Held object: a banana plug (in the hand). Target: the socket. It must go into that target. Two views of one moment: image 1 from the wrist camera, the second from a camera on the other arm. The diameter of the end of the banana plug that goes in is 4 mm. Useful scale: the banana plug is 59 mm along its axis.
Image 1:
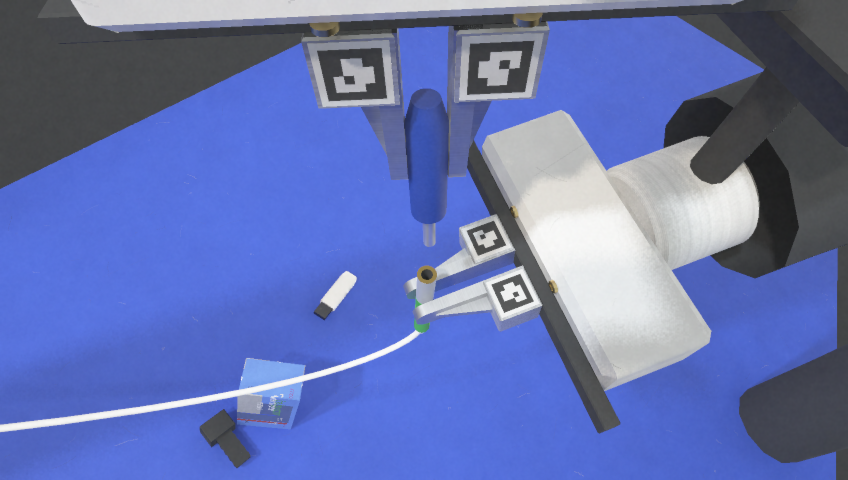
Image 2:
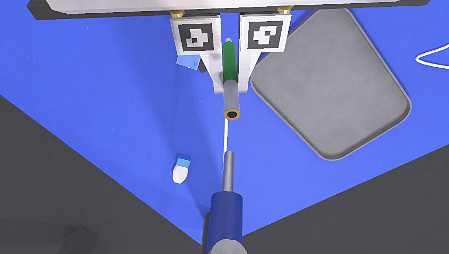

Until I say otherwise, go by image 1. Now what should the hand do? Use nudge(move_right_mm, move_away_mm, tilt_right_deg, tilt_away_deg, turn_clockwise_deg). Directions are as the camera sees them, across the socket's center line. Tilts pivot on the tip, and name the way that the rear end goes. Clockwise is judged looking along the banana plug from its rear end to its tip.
nudge(0.2, -1.7, 4, -3, 0)
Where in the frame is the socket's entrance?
[426, 274]
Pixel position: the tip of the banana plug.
[429, 242]
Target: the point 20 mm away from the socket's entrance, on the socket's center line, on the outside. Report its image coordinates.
[429, 247]
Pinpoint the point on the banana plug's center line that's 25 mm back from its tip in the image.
[428, 194]
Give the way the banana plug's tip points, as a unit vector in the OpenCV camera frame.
[0.02, 0.54, 0.84]
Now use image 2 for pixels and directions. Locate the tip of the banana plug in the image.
[229, 152]
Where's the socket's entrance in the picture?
[232, 114]
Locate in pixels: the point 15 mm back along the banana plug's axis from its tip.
[227, 189]
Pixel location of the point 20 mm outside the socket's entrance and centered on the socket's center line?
[233, 153]
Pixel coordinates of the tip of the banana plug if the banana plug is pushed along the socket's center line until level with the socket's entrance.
[228, 113]
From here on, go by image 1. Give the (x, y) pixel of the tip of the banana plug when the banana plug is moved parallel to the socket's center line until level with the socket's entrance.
[426, 270]
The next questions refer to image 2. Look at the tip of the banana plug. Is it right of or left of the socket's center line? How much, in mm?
1.6 mm left
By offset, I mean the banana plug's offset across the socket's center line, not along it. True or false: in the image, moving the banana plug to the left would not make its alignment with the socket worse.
False
